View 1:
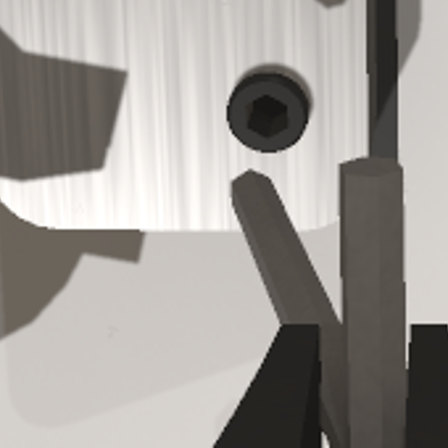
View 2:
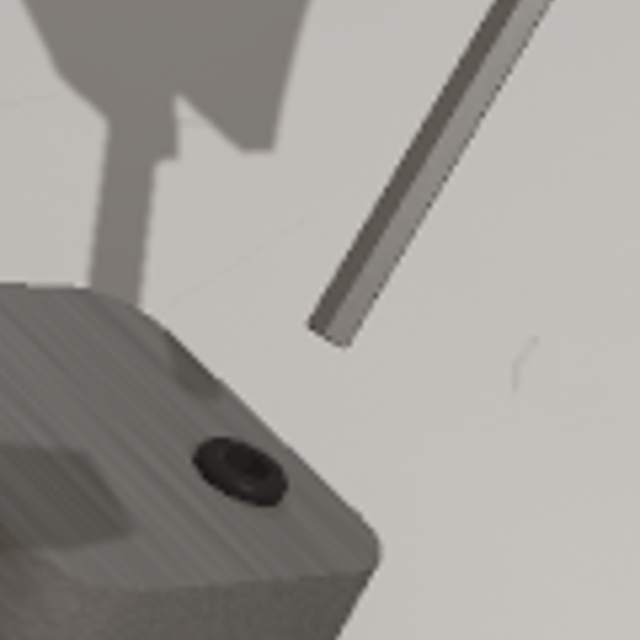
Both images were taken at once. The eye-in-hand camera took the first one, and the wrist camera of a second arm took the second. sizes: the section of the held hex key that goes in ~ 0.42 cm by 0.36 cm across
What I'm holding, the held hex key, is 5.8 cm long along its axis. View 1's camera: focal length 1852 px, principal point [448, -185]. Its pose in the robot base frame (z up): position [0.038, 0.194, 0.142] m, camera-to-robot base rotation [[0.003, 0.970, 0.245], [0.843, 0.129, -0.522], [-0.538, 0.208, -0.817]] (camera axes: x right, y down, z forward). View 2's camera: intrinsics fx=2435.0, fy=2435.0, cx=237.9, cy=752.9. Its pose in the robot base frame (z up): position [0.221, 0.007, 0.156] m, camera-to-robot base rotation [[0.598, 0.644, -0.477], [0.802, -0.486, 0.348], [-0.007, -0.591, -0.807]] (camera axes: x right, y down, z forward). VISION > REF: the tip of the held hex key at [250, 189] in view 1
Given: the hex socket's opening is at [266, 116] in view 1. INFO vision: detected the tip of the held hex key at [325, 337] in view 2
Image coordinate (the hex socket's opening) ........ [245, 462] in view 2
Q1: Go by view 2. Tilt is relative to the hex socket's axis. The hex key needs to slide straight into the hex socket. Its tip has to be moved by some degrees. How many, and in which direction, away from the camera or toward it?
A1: 17 degrees, away from the camera.
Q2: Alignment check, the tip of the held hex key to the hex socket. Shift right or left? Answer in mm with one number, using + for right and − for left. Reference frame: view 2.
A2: -1.2
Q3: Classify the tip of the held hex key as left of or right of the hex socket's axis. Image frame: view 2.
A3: right
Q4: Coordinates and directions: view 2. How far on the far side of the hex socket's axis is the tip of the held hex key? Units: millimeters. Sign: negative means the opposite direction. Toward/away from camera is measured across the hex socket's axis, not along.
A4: -0.9
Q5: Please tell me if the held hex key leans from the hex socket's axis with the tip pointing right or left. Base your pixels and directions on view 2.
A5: left
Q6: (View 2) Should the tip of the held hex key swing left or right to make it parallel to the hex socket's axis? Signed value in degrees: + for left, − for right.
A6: -4
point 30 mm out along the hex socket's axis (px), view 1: [223, 263]
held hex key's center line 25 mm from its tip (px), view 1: [294, 289]
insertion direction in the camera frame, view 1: [0.02, -0.24, 0.97]
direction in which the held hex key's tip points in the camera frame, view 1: [-0.24, -0.12, 0.96]
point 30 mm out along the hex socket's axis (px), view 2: [408, 137]
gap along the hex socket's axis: 13.1 mm
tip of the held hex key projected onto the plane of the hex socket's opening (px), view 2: [257, 473]
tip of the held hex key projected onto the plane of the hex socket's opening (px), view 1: [267, 130]
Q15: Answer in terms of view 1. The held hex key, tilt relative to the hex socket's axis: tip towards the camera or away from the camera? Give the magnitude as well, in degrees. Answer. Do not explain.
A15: 11° away
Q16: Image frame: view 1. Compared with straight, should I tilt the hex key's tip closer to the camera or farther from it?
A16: Closer to the camera.
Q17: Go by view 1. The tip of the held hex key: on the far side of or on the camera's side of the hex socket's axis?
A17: far side
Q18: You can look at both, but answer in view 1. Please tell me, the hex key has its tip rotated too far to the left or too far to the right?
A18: Too far to the left.
